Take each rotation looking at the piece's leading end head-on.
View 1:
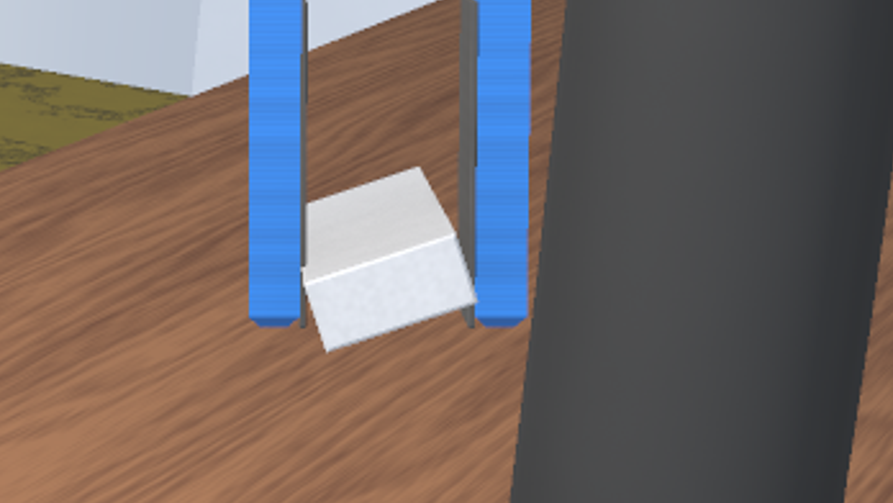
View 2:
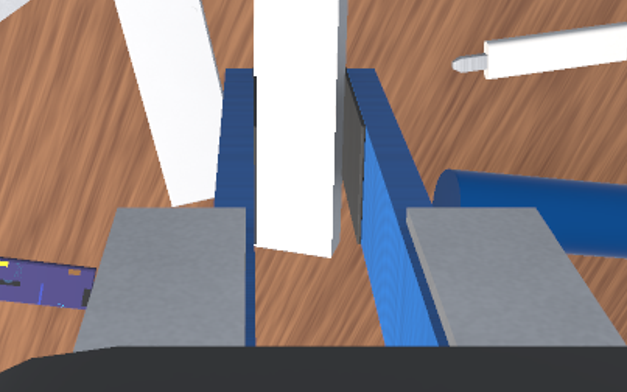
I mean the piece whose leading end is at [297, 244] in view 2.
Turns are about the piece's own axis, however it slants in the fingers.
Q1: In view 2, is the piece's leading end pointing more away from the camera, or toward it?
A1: Away
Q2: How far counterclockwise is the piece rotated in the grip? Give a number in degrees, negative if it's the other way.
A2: 19
